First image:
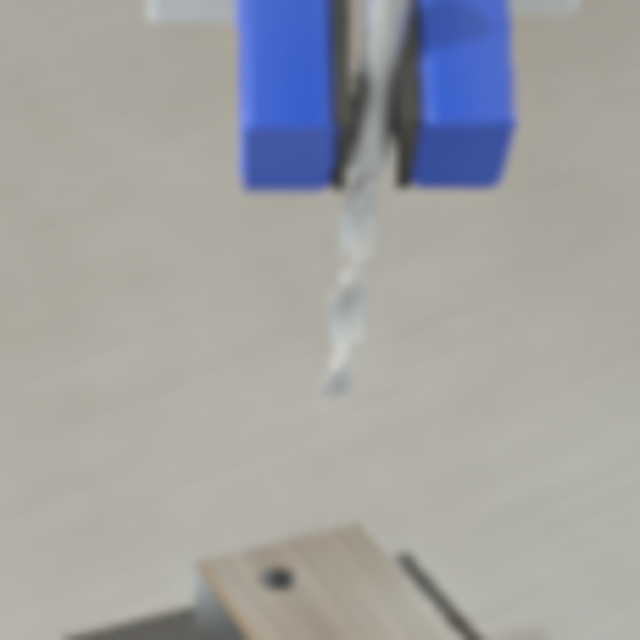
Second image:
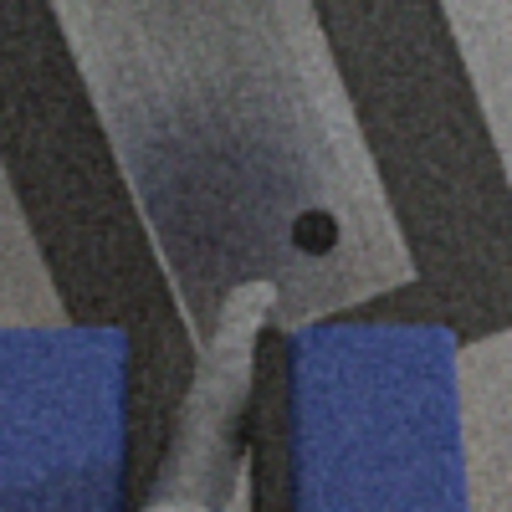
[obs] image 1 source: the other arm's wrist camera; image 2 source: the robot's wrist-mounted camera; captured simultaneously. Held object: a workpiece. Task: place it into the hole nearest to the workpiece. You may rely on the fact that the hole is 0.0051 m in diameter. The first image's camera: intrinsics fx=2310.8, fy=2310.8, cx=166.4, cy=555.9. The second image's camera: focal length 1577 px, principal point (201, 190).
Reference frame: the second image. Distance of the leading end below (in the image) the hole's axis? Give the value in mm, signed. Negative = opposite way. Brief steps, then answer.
Leading end at (253, 296), hole at (315, 232)
Gap along the axis ≈ 27.8 mm
Pushed straight in, it lands at (245, 232)
Its miss has a component of 0.2 px toward the bottom of the picture
Scale that way ≈ 9.44 px/mm
Offset = 0.2 / 9.44 = 0.0 mm
Answer: 0.0
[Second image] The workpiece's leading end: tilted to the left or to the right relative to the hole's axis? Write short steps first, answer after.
Leading end at (253, 296)
30 mm back along its center line: (220, 405)
If it were straight, that would be at (266, 402)
The difference has a component of 46.4 px to the left
At about 14.76 px/mm, that's 46.4 / 14.76 = 3.1 mm
Its back end leans asin(3.1 / 30) = 6° that way, so its leading end points to the right
Answer: Right
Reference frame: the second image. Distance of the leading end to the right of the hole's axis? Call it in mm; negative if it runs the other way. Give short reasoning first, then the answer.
Leading end at (253, 296), hole at (315, 232)
Gap along the axis ≈ 27.8 mm
Pushed straight in, it lands at (245, 232)
Its miss has a component of 70.3 px to the left
Scale that way ≈ 9.63 px/mm
Offset = 70.3 / 9.63 = 7.3 mm
Answer: -7.3
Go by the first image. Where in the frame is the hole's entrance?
(277, 579)
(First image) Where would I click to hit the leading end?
(336, 392)
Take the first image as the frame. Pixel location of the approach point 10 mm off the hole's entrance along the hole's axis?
(277, 514)
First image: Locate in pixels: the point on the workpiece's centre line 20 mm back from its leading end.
(355, 245)
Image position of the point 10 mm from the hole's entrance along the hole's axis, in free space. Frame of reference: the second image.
(322, 252)
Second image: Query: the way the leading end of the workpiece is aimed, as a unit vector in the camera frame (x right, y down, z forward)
[0.11, -0.18, 0.98]
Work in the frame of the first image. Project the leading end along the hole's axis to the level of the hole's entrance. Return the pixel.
(334, 578)
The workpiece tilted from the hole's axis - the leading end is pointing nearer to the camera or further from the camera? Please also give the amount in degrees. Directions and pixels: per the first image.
1° nearer
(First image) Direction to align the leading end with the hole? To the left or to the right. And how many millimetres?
7.3 mm left
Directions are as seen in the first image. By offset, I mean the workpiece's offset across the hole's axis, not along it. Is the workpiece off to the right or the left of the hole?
It's off to the right.
